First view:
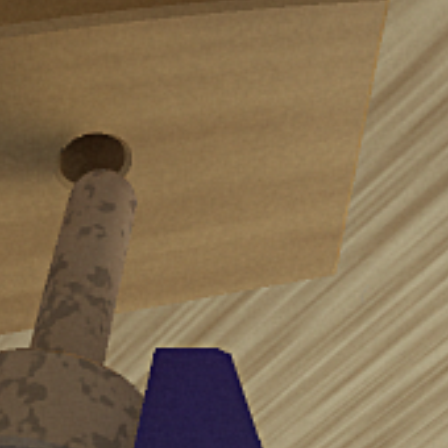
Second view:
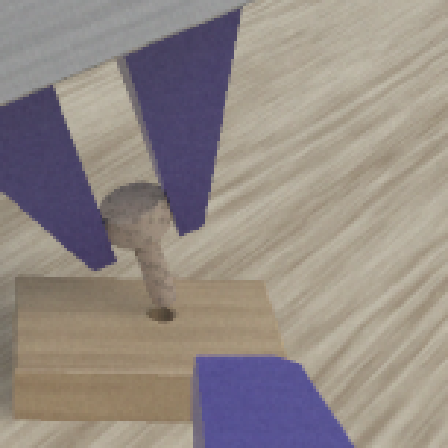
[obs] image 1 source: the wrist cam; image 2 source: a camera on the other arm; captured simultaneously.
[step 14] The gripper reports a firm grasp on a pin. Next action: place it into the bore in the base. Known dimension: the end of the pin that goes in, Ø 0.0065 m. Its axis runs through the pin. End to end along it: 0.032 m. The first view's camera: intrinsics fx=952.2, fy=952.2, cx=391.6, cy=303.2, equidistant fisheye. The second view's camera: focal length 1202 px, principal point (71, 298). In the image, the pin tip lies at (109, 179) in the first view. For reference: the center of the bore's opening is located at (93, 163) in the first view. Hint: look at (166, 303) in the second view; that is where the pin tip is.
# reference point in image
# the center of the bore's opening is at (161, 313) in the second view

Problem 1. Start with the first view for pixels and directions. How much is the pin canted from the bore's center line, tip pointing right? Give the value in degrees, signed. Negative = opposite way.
21

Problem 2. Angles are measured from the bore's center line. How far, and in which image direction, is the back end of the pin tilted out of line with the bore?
21° to the left

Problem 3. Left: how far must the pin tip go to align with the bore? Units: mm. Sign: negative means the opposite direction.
1

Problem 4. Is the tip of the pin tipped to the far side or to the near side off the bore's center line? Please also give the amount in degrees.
2 deg to the near side

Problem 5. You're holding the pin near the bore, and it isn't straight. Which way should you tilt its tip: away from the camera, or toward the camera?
away
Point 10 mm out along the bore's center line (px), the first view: (110, 235)
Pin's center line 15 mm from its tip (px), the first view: (77, 306)
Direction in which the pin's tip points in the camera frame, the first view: [0.00, -0.81, 0.59]
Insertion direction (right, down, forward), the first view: [-0.36, -0.74, 0.56]
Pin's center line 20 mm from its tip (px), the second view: (145, 242)
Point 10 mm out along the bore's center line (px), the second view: (164, 279)
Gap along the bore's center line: 3 mm
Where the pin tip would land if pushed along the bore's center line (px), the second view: (165, 313)
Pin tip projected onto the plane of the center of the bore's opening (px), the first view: (104, 160)

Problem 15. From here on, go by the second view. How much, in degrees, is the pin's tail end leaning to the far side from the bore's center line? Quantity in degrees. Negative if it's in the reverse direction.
-8

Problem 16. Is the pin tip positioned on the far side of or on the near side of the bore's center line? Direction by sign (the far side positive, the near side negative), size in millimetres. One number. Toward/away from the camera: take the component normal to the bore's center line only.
0
